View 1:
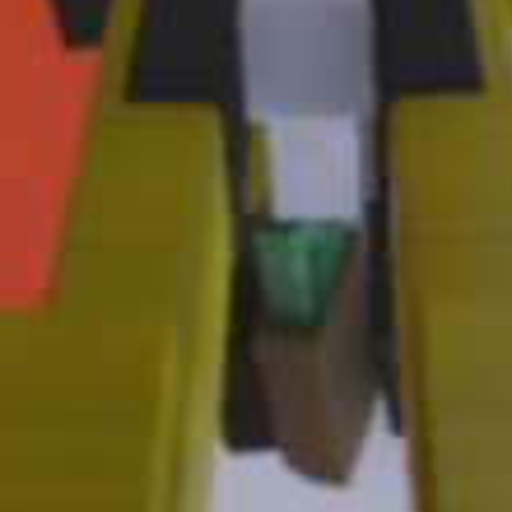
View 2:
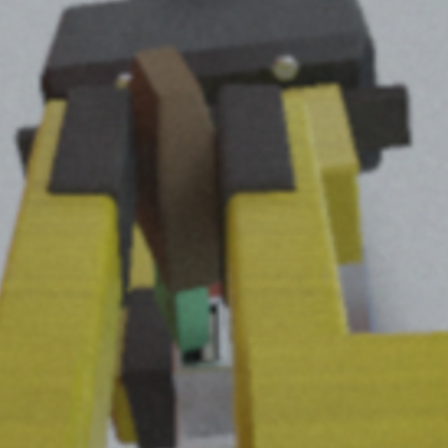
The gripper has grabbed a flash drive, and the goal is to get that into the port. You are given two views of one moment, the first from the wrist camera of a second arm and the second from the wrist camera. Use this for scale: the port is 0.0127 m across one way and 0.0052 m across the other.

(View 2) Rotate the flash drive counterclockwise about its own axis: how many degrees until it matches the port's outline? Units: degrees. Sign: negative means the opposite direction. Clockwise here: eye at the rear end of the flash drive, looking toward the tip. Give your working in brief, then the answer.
Across its tip, its midline runs from (166, 325) to (197, 317)
Matched to the port, that would run from (165, 322) to (198, 321)
So it's rolled about 17° counterclockwise
Final answer: -17
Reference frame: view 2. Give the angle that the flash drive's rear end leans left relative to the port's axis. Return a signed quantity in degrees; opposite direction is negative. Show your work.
Tip at (182, 321)
30 mm back along its center line: (170, 135)
If it were straight, that would be at (147, 134)
The difference has a component of 21.9 px right
At about 8.24 px/mm, that's 21.9 / 8.24 = 2.7 mm
Its rear end leans asin(2.7 / 30) = 5° that way, so its tip points left
Final answer: -5
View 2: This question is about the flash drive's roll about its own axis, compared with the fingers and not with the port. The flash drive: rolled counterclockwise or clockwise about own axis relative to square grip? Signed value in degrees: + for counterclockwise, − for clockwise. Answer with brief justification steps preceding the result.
Across its tip, its midline runs from (166, 325) to (197, 317)
Square in the fingers, that would run from (165, 322) to (198, 321)
So it's rolled about 17° counterclockwise
Final answer: 17
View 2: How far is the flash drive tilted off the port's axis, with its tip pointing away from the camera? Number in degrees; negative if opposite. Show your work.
Tip at (182, 321)
30 mm back along its center line: (170, 135)
If it were straight, that would be at (147, 134)
The difference has a component of 4.0 px towards the camera
At about 4.07 px/mm, that's 4.0 / 4.07 = 1.0 mm
Its rear end leans asin(1.0 / 30) = 2° that way, so its tip points away from the camera
Final answer: 2
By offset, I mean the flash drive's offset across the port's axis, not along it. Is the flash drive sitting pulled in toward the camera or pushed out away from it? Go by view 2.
Pushed out away from the camera, 1.3 mm.
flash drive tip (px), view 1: (291, 189)
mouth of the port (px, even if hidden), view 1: (317, 169)
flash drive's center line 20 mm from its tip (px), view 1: (318, 333)
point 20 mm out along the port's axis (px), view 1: (324, 319)
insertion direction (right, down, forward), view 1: [-0.03, -0.88, -0.48]
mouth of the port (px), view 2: (201, 332)
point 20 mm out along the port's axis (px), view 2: (181, 213)
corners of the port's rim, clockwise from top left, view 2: (183, 305), (219, 301), (221, 361), (182, 365)
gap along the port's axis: 1.5 mm
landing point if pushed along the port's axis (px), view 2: (183, 329)
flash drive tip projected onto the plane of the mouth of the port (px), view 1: (290, 177)
